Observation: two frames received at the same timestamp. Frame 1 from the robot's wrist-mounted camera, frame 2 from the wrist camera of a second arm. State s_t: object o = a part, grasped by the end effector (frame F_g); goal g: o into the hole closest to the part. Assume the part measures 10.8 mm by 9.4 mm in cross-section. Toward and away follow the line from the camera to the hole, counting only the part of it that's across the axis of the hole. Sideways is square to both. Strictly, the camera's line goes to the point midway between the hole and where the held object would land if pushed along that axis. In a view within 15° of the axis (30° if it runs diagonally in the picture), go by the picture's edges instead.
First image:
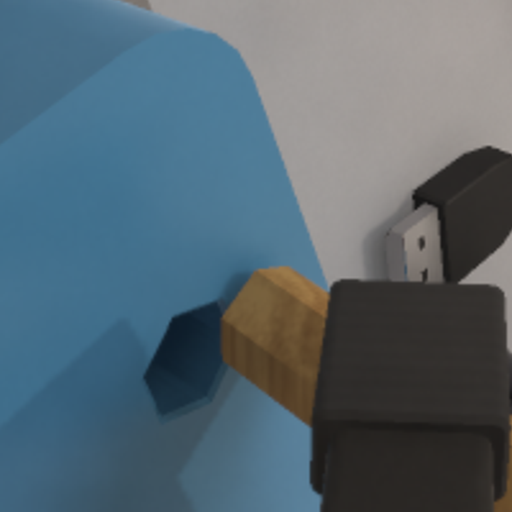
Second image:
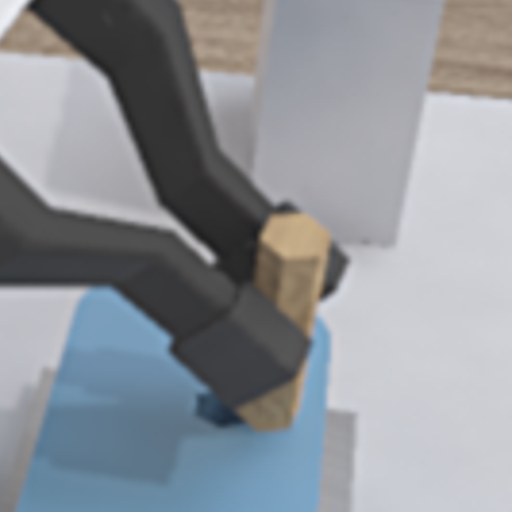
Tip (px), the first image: (255, 311)
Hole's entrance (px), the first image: (192, 359)
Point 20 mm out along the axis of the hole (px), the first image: (331, 449)
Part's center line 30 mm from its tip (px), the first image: (487, 477)
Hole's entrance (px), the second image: (223, 405)
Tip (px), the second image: (268, 409)
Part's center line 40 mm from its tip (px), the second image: (295, 240)
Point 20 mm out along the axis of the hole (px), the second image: (236, 311)
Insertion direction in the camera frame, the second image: [-0.06, 0.80, 0.60]
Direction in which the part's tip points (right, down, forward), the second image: [-0.03, 0.69, 0.73]
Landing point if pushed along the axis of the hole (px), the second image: (267, 414)
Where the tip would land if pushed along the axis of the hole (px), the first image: (249, 308)

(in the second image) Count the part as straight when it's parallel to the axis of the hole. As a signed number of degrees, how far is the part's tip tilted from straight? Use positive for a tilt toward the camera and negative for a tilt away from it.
-10°

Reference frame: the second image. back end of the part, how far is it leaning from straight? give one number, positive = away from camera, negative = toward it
-10°

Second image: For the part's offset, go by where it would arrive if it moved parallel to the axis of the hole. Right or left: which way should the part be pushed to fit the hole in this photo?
It should be pushed to the left.

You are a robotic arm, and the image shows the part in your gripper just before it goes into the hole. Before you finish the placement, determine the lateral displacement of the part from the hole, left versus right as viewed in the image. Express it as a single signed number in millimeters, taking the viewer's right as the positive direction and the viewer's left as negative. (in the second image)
+7.6 mm

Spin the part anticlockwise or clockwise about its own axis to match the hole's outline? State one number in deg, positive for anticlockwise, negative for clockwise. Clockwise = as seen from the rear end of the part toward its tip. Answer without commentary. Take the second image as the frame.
13

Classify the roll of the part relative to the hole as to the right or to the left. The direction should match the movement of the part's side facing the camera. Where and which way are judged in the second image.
Left

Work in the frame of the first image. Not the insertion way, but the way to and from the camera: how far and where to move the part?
3.7 mm closer to the camera

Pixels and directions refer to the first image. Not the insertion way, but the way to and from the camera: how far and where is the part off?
3.7 mm too far from the camera
